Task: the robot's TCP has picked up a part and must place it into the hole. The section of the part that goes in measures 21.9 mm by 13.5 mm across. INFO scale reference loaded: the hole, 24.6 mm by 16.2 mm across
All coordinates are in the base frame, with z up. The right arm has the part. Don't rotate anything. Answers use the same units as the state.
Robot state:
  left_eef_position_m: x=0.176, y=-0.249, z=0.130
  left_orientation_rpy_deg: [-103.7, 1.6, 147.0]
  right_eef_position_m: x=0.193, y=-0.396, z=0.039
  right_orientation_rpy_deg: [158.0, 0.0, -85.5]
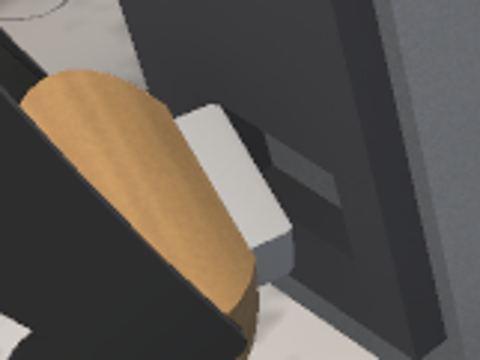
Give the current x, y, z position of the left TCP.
x=0.176, y=-0.249, z=0.130
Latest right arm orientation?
[158.0, 0.0, -85.5]
